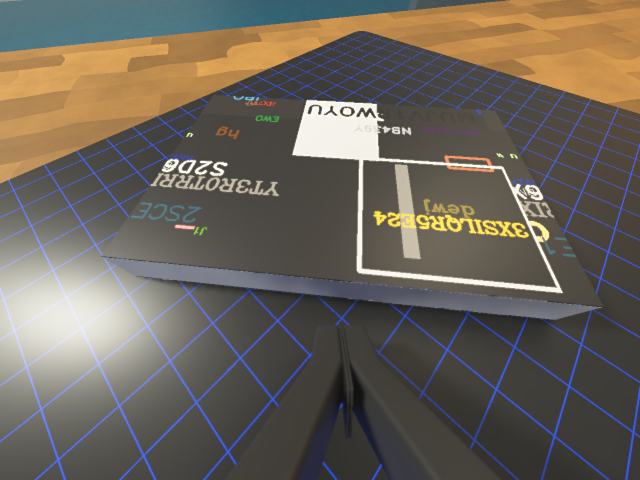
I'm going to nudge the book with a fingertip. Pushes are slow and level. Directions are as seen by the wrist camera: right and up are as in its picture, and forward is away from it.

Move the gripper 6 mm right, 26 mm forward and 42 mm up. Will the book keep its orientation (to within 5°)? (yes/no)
yes

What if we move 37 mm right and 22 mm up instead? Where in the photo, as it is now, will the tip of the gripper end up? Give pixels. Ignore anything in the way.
(437, 286)
